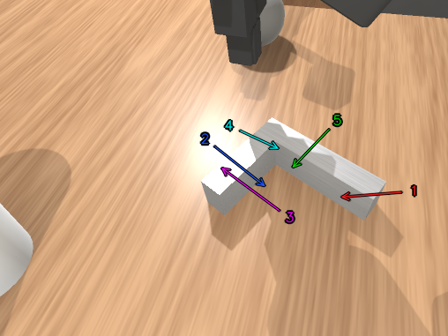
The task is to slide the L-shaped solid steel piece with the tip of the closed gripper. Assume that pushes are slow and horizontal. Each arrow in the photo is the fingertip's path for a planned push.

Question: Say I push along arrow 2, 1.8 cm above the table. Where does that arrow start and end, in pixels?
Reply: From [214, 146] to [264, 185]

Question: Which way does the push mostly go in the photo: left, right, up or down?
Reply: right

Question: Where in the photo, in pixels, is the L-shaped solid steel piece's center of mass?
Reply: [287, 168]

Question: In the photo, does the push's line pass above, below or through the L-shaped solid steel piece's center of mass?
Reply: Below it

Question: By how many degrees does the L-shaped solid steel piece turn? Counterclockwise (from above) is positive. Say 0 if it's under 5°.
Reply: 29
